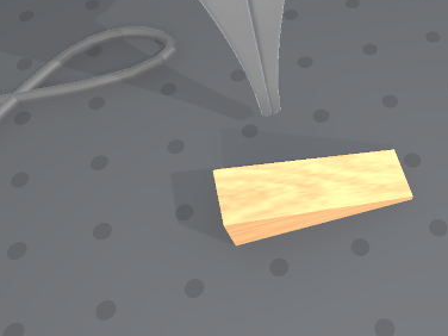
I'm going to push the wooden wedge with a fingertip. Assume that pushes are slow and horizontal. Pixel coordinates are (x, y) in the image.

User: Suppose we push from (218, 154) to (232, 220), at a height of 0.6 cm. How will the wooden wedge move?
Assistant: It slides, and turns counterclockwise by about 25° (seen from above).
